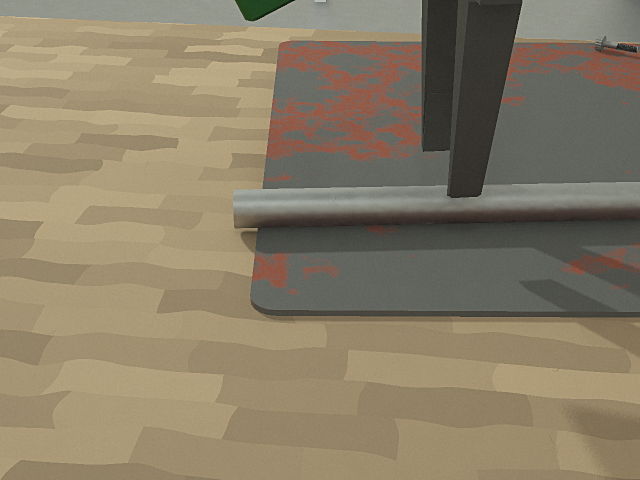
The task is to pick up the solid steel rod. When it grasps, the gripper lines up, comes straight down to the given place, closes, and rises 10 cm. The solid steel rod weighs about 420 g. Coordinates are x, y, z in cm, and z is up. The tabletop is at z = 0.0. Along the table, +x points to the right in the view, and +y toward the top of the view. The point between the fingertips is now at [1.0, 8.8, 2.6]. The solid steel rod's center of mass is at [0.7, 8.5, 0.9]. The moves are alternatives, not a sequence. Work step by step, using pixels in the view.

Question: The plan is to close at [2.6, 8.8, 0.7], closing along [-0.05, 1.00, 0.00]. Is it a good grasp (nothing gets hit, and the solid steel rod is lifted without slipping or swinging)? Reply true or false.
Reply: Open fingertips: [468, 185] and [489, 231]
Their height above the table: 0.7 cm
Way in: clear.
The fingers overlap it by 1.2 cm from their tips.
Width at the pads: 1.8 cm
Once gripped, the pads press on it head-on.
Weight: about 420 g
Center of mass: [440, 204], 1.9 cm horizontally from the middle of where it's gripped
The pads can hold that.
Answer: true

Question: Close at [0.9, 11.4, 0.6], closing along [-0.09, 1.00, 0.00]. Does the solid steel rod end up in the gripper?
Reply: Open fingertips: [428, 164] and [447, 205]
Their height above the table: 0.6 cm
Way in: a finger hits the solid steel rod at [438, 187].
Answer: No

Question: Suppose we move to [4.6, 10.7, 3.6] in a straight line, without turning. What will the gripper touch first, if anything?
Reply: Path of the gripper's tip: [449, 171] to [520, 136]
Height above the table: 2.6 cm to 3.6 cm
Nothing is in the way.
Answer: Nothing

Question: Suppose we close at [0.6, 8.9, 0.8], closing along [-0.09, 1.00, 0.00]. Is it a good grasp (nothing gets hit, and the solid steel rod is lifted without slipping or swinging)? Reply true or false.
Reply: Open fingertips: [429, 181] and [448, 226]
Their height above the table: 0.8 cm
Way in: clear.
The fingers overlap it by 1.0 cm from their tips.
Width at the pads: 1.8 cm
Once gripped, the pads press on it head-on.
Weight: about 420 g
Center of mass: [440, 204], 0.0 cm horizontally from the middle of where it's gripped
The pads can hold that.
Answer: true

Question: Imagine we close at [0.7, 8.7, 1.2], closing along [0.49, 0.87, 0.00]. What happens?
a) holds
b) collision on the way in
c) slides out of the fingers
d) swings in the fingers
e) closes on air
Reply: Open fingertips: [422, 219] and [459, 180]
Their height above the table: 1.2 cm
Way in: clear.
The fingers overlap it by 0.7 cm from their tips.
They meet a corner or a slope.
That's too steep for friction to hold.
Answer: c

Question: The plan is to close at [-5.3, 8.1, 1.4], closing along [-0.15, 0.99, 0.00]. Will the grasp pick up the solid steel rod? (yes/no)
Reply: Open fingertips: [311, 177] and [325, 223]
Their height above the table: 1.4 cm
Way in: clear.
The fingers overlap it by 0.5 cm from their tips.
They meet a corner or a slope.
That's too steep for friction to hold.
Answer: no
